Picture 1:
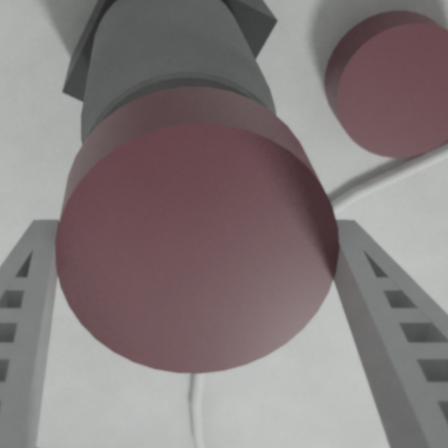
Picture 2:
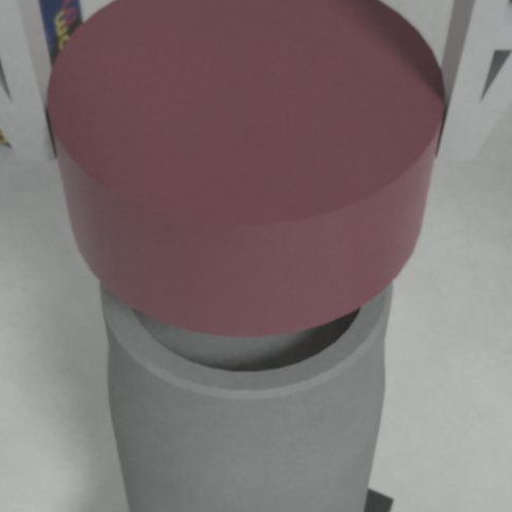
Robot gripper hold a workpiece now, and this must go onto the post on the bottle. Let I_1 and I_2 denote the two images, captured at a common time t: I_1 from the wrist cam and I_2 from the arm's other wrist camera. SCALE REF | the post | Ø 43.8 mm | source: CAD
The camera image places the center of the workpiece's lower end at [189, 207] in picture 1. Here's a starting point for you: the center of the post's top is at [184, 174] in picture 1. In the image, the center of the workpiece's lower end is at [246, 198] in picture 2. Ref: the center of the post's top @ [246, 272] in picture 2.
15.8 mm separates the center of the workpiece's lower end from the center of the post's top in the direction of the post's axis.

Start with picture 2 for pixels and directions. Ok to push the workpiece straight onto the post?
Yes. It's lined up and straight, so slide it straight on.
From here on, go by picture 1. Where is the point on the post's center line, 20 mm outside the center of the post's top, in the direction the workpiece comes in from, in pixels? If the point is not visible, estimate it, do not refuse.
[191, 216]
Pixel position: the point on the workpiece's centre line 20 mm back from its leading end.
[196, 257]
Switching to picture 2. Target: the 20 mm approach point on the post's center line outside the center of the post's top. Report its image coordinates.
[246, 176]
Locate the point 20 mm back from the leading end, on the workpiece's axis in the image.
[245, 82]
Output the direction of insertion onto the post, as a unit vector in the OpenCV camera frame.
[0.00, 0.63, 0.78]
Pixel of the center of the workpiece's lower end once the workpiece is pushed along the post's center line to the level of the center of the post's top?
[246, 272]
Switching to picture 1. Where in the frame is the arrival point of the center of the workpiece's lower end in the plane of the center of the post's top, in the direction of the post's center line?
[184, 174]
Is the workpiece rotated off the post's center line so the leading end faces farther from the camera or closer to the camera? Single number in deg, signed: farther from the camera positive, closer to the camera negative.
0.4
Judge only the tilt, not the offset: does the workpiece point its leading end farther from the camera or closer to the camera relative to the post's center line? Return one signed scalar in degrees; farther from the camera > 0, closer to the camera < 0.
0.4
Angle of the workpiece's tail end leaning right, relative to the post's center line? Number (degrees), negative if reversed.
-0.2
